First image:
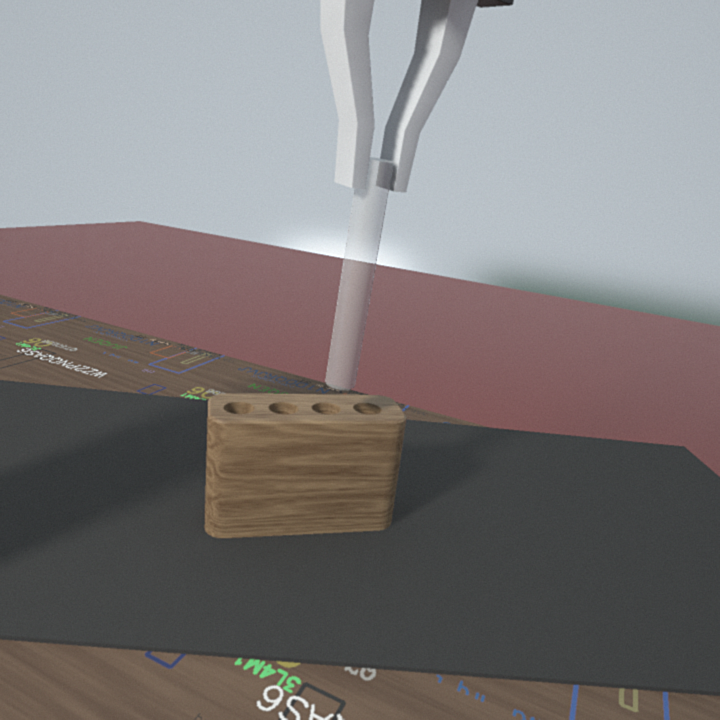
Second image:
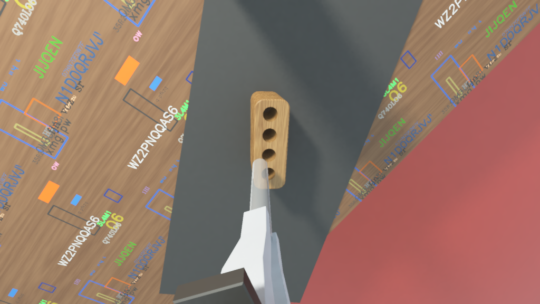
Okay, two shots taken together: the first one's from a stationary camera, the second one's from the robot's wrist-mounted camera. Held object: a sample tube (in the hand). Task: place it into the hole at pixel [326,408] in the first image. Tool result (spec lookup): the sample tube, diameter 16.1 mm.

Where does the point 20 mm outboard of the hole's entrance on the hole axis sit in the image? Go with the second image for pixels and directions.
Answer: (271, 161)
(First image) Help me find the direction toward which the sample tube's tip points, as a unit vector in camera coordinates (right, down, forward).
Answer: [-0.16, 0.91, 0.39]
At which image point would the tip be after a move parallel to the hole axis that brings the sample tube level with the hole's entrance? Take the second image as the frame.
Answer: (258, 158)
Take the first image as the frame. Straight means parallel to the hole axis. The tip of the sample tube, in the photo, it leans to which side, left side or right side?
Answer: left
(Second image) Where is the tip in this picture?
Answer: (260, 164)
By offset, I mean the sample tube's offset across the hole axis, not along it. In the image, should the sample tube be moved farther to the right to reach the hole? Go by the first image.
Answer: No
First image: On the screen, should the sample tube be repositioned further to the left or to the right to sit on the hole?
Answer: It should be repositioned further to the left.
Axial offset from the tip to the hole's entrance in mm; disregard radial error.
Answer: 19.5 mm
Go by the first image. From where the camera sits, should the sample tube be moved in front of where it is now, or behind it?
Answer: behind
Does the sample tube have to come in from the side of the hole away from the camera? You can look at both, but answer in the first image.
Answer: No
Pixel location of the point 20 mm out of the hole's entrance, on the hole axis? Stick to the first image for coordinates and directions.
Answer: (329, 375)
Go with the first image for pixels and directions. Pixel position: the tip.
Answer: (340, 384)
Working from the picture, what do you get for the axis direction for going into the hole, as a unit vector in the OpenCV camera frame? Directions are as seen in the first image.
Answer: [-0.11, 0.94, 0.32]
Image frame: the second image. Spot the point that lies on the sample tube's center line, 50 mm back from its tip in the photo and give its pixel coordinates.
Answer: (260, 188)
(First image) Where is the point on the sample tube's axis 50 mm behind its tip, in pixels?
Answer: (354, 296)
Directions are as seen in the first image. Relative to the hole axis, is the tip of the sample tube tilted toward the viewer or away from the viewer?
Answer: Away
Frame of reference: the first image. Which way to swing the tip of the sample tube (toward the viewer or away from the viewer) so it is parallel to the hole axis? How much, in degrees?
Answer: Toward, 5°
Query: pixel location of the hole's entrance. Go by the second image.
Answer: (268, 155)
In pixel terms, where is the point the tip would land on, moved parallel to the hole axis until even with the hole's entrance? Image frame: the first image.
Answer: (336, 417)
